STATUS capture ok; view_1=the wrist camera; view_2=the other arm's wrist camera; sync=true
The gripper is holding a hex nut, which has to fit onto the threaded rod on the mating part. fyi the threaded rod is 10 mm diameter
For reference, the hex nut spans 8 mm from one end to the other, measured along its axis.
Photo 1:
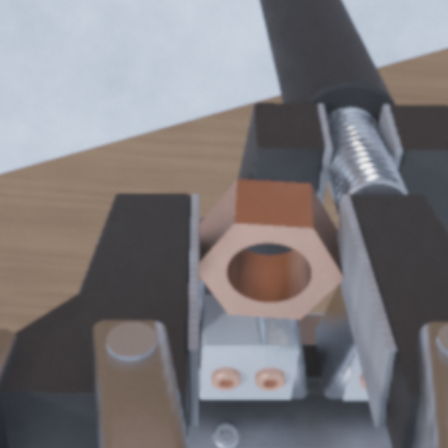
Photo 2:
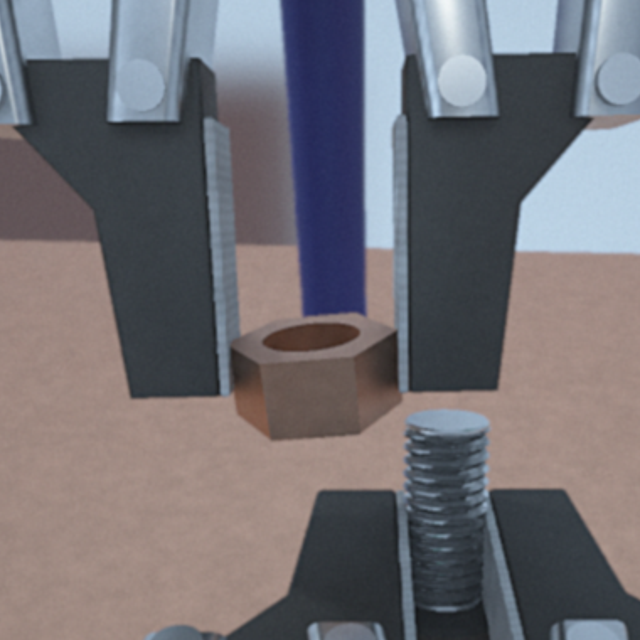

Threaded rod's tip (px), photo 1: x=375, y=212
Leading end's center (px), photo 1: x=269, y=226
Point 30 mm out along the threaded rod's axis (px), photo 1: x=436, y=380
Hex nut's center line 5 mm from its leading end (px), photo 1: x=269, y=253
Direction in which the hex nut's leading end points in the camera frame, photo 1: [0.07, -0.59, 0.80]
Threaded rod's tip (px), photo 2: x=446, y=419
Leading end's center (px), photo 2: x=320, y=410
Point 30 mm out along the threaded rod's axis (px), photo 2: x=452, y=139
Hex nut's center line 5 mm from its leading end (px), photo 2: x=315, y=367
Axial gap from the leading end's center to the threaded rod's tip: 2 mm
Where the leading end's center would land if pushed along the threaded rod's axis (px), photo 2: x=320, y=423
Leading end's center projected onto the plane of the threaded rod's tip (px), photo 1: x=268, y=220

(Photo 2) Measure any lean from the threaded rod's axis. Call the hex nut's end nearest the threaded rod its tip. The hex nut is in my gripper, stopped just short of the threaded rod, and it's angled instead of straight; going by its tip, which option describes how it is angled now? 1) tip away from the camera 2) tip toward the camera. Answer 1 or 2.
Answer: 1

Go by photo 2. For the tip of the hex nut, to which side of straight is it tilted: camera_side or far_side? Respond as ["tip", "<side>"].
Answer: ["tip", "far_side"]

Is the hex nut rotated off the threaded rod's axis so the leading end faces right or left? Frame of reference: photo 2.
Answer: Right

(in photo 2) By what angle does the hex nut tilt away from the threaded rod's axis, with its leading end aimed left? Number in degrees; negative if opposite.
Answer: -4

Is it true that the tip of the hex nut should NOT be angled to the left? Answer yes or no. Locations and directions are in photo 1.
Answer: no
